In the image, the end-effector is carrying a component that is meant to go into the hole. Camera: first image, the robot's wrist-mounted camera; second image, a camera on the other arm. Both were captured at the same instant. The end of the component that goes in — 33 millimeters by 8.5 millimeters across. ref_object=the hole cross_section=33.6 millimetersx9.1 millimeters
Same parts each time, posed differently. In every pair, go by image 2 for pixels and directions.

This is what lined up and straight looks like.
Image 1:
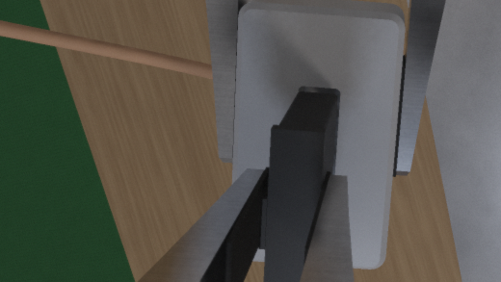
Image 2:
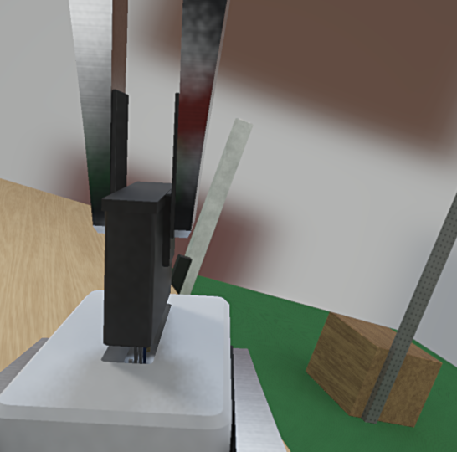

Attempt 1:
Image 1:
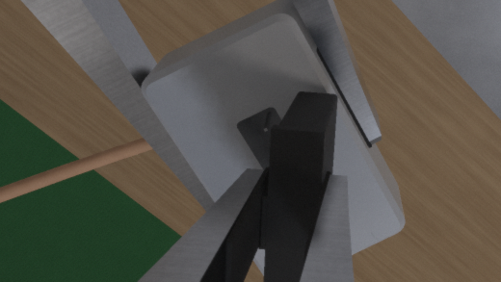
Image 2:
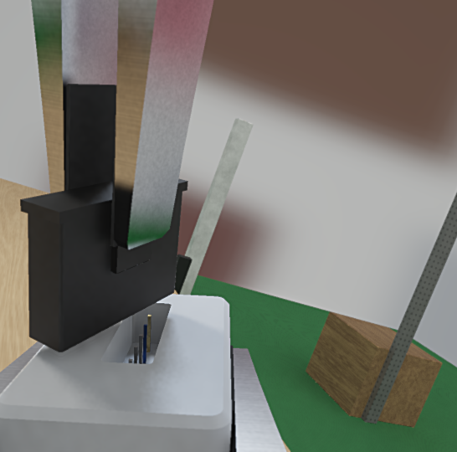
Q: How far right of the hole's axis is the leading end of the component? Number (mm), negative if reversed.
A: -6.4
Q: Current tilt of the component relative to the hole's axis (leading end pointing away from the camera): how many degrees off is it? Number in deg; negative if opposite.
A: 8
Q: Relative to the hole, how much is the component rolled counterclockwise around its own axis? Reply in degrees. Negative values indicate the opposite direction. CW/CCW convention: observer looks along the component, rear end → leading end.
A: -30
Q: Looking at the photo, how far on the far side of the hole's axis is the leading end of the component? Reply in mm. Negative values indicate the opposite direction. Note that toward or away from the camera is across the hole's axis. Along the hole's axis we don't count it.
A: -0.4

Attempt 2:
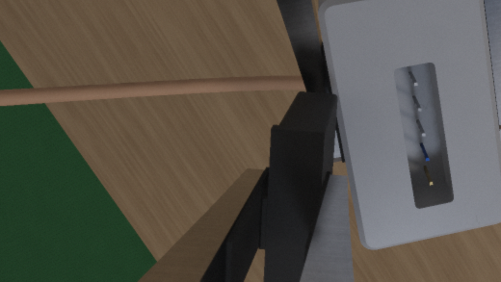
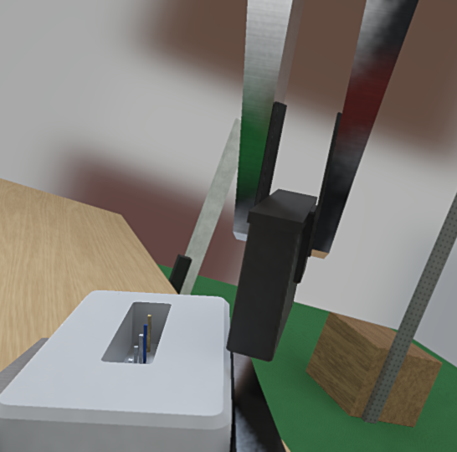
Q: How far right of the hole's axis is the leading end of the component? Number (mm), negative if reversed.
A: 24.9
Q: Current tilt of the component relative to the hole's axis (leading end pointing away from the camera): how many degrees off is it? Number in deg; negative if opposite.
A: 3
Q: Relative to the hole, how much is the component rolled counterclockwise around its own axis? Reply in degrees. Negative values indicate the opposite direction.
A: -14
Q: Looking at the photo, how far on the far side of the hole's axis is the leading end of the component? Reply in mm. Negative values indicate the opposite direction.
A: 0.1

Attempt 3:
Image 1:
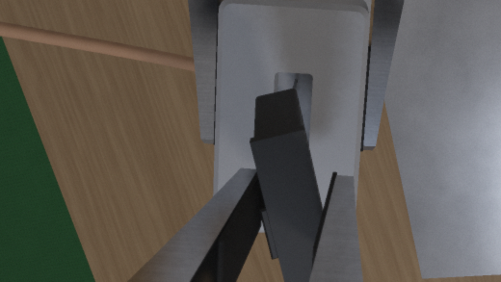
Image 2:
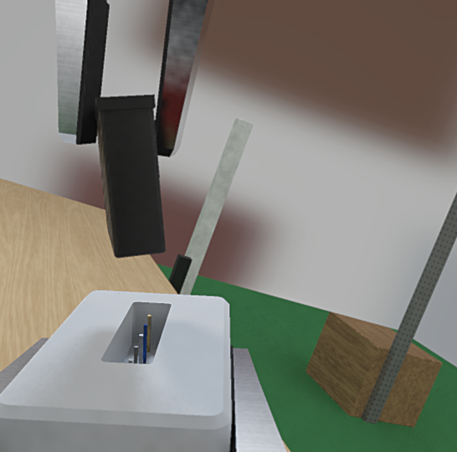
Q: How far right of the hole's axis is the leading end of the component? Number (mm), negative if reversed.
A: -2.1
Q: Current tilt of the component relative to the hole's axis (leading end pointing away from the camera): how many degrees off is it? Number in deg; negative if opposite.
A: -2
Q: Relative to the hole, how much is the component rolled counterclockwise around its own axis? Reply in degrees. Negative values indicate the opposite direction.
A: 15
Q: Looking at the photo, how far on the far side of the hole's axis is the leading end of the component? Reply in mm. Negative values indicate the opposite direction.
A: -1.7

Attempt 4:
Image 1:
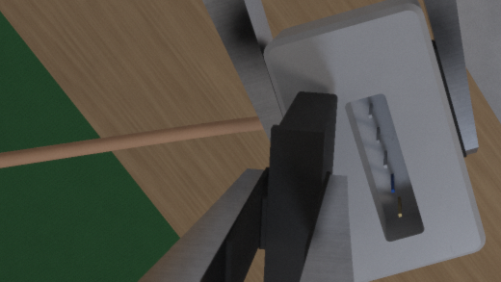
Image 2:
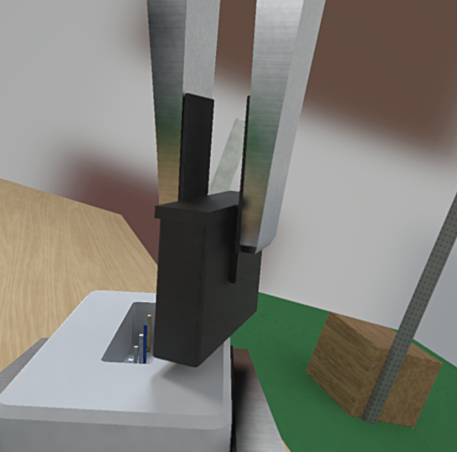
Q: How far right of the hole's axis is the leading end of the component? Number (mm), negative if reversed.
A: 13.8
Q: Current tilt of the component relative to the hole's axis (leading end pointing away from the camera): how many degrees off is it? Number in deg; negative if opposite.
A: 0
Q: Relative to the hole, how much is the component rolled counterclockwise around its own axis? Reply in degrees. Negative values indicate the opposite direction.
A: -20
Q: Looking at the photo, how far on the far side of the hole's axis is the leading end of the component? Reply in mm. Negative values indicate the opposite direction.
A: -7.0
